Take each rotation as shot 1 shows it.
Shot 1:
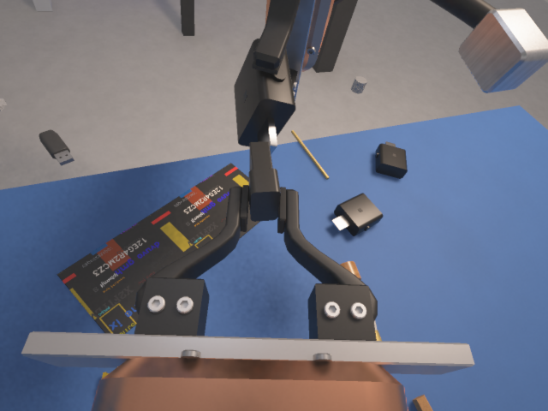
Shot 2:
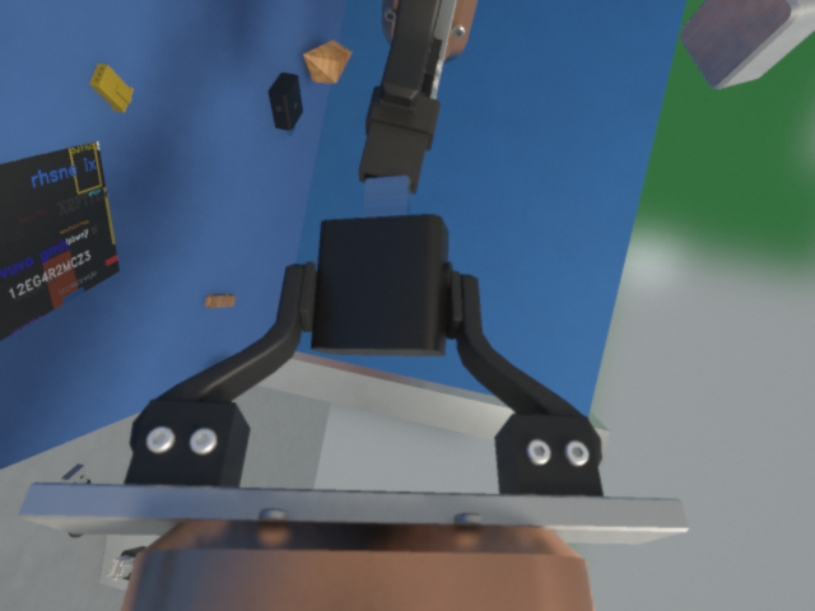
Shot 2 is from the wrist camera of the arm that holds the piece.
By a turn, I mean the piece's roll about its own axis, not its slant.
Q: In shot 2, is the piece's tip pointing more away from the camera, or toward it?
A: Away

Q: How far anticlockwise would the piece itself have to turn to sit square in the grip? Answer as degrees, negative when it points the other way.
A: 19
